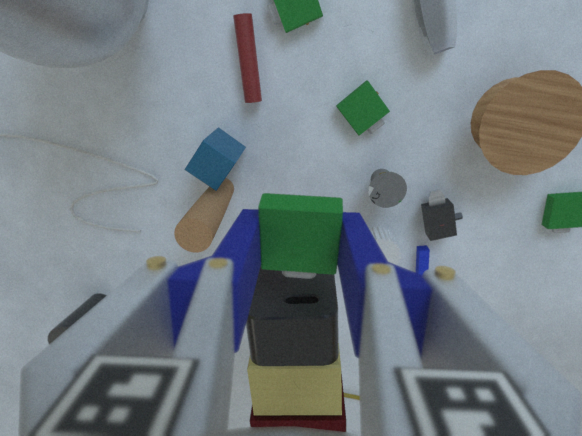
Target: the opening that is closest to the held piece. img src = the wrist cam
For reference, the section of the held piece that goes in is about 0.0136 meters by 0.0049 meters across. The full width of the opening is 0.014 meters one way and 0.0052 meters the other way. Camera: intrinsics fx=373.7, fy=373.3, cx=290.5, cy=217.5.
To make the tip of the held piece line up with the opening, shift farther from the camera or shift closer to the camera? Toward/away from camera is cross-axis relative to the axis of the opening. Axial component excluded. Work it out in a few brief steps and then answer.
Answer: Tip at [298, 273], opening at [301, 298]
Gap along the axis ≈ 15.5 mm
Pushed straight in, it lands at [301, 306]
Its miss has a component of 7.1 px closer to the camera
Scale that way ≈ 1.47 px/mm
Offset = 7.1 / 1.47 = 4.8 mm
Answer: Farther
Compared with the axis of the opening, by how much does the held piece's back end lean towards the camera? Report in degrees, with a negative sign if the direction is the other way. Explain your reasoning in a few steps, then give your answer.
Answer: If it were straight, the held piece would be seen about 58° from end-on
It's seen about 47° from end-on
Its back end leans 58 - 47 = 11° closer to the camera, so its tip points farther from the camera
Answer: +11
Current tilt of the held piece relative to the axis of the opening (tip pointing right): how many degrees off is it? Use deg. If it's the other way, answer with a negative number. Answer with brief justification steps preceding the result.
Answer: Tip at [298, 273]
30 mm back along its center line: [300, 210]
If it were straight, that would be at [294, 203]
The difference has a component of 5.9 px right
At about 2.82 px/mm, that's 5.9 / 2.82 = 2.1 mm
Its back end leans asin(2.1 / 30) = 4° that way, so its tip points left
Answer: -4
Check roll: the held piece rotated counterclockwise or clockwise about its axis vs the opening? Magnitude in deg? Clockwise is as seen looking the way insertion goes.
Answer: 3° clockwise
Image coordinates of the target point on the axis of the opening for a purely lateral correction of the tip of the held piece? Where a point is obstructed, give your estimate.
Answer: [299, 267]
